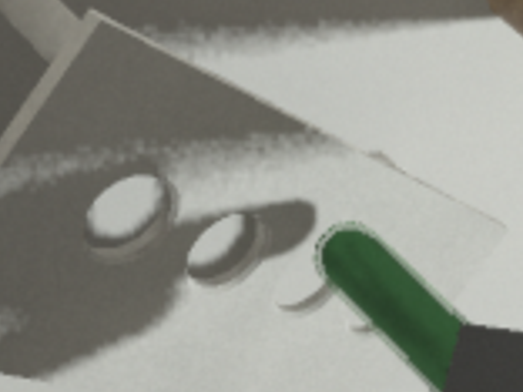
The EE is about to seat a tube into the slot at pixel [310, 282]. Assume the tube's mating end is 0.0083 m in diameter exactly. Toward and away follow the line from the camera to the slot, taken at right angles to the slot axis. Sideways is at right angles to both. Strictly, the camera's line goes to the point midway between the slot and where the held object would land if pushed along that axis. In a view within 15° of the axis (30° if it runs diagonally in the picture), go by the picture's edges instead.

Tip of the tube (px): x=329, y=237
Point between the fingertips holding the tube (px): x=514, y=387
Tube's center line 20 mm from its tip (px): x=436, y=342
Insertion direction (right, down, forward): [-0.65, -0.61, 0.46]
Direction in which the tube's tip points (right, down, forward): [-0.65, -0.61, 0.46]
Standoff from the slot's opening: 0.3 cm
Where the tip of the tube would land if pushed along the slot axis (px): x=314, y=222
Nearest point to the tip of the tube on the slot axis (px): x=324, y=296
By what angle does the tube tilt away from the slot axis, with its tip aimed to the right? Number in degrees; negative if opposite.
0
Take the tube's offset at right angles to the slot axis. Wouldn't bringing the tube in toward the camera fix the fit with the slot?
No
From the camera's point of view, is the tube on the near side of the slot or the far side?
The near side.
